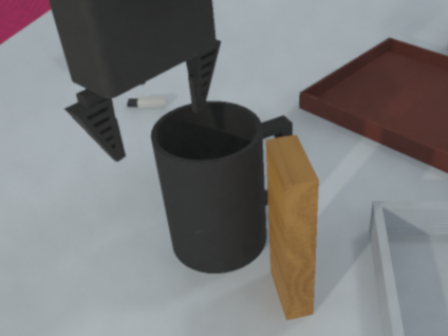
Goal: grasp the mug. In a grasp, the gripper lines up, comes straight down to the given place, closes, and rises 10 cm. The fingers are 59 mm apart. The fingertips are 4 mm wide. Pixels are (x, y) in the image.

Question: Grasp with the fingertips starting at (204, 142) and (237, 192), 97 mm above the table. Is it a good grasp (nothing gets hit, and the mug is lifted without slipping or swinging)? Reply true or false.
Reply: true
